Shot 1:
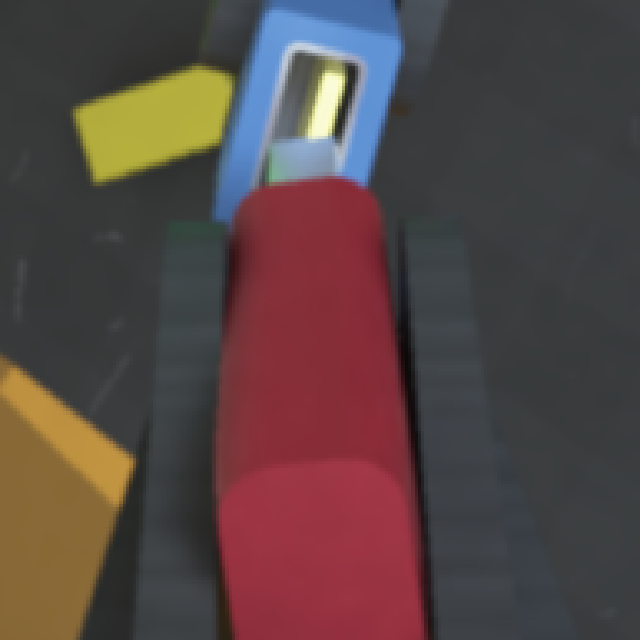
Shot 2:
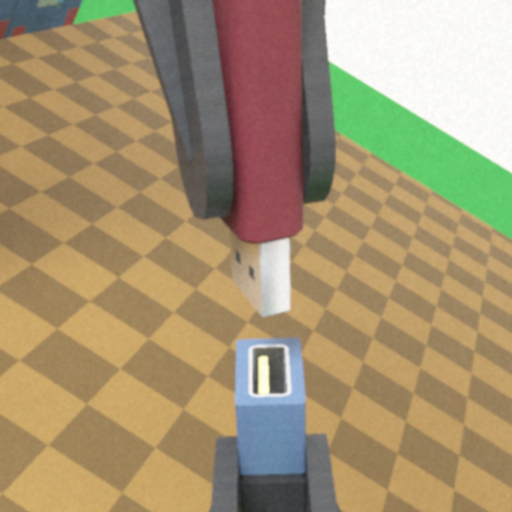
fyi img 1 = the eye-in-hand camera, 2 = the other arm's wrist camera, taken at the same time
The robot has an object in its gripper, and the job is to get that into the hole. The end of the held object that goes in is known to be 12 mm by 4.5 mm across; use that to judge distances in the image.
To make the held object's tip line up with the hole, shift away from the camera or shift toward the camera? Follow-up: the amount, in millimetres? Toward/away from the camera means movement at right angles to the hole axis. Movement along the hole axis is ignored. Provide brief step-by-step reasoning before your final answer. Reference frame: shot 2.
Shot 2: tip at [260, 295], hole at [269, 369]
Shot 1: tip at [313, 221], hole at [306, 137]
Let g be the gap along the axis, d the offset away from shot 2's camera, and s the offset to the right in shot 2
s ≈ -0.9 mm
In shot 2 it looks 10.9 mm out along the axis: 0.82 g + 0.57 d = 10.9
In shot 1 it looks 5.7 mm out along the axis: 0.3 g + 0.92 d - 0.25 s = 5.7
Solving: g = 11.8 mm, d = 2.1 mm
=> toward, 2.1 mm
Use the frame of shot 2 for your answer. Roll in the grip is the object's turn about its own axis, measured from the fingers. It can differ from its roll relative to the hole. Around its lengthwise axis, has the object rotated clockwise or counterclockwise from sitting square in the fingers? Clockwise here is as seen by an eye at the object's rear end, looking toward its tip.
counterclockwise
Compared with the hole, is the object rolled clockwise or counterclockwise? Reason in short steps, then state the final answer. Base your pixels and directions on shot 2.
Across its tip, its midline runs from [246, 299] to [274, 292]
Matched to the hole, that would run from [245, 296] to [275, 295]
So it's rolled about 22° counterclockwise
=> counterclockwise
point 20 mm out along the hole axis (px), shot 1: [308, 231]
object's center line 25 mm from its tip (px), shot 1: [317, 368]
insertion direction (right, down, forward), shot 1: [0.04, -0.18, 0.98]
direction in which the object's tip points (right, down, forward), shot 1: [0.04, -0.18, 0.98]
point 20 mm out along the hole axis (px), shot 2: [265, 252]
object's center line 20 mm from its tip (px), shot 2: [255, 167]
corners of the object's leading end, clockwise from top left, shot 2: [231, 281], [259, 275], [291, 311], [262, 318]
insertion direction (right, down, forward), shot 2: [0.04, 0.85, 0.52]
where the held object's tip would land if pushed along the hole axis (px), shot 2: [263, 362]
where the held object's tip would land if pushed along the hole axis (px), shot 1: [312, 165]
